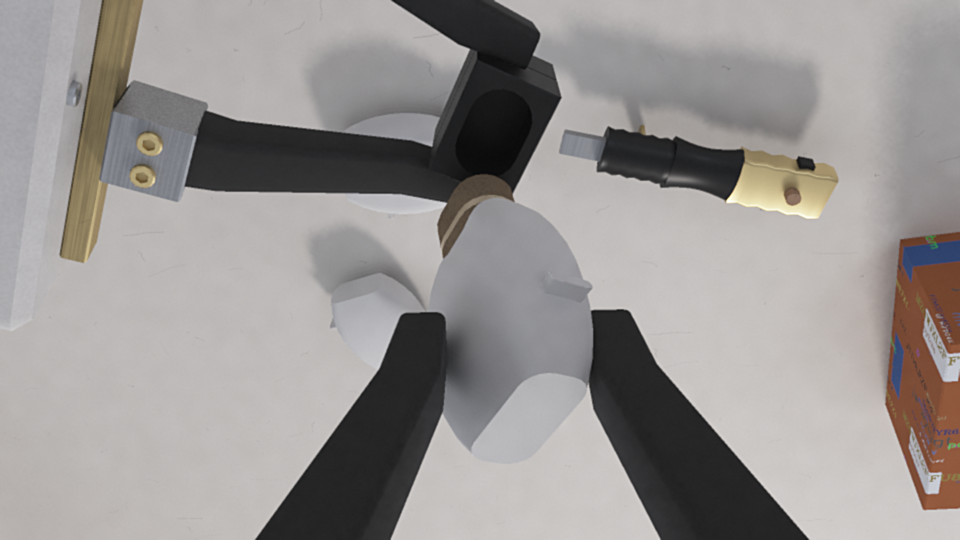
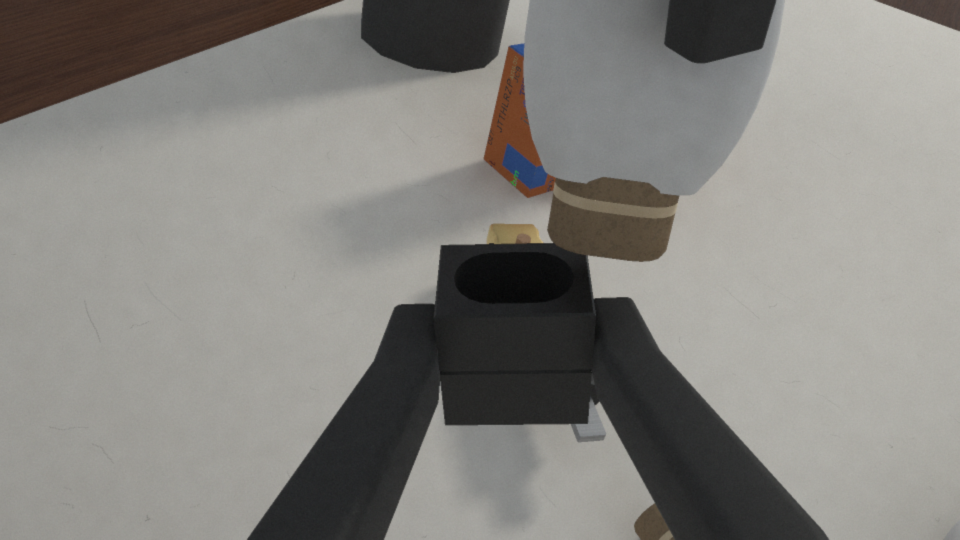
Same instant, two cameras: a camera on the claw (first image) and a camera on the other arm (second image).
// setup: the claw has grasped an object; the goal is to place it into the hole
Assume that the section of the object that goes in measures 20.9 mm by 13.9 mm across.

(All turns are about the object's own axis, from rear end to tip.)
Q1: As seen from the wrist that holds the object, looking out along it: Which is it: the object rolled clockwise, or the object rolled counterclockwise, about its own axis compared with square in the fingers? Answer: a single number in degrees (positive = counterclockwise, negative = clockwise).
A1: -29
